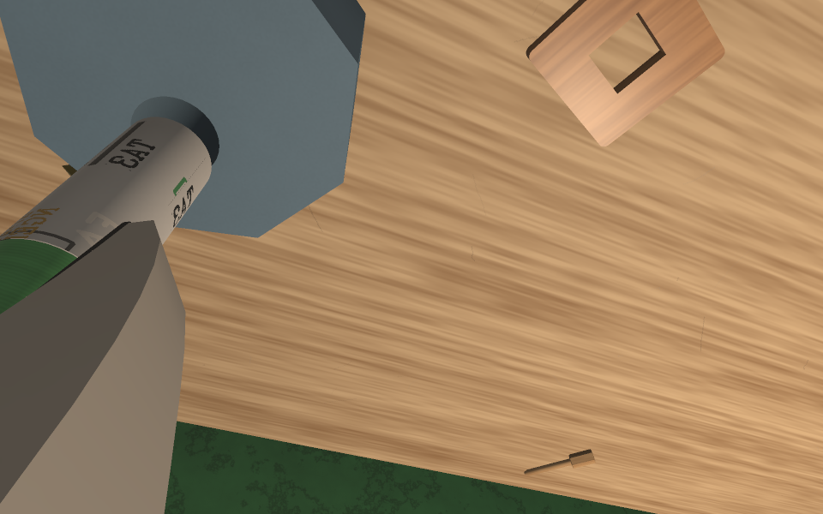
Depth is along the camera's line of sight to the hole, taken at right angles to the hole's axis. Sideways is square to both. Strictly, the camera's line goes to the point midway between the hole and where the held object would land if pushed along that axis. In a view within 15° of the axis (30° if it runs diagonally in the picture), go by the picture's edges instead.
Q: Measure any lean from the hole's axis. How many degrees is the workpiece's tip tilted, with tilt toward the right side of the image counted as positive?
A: 3°
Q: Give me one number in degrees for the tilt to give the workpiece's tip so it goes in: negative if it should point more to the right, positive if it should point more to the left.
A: +3°
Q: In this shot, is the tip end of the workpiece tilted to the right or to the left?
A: It's tilted to the right.
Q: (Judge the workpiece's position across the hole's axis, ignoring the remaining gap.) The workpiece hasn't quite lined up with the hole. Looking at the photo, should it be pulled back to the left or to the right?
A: It should be pulled back to the left.
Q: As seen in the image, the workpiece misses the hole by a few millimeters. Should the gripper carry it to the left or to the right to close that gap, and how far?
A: To the left, 1 mm
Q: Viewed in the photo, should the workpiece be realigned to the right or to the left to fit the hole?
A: Left
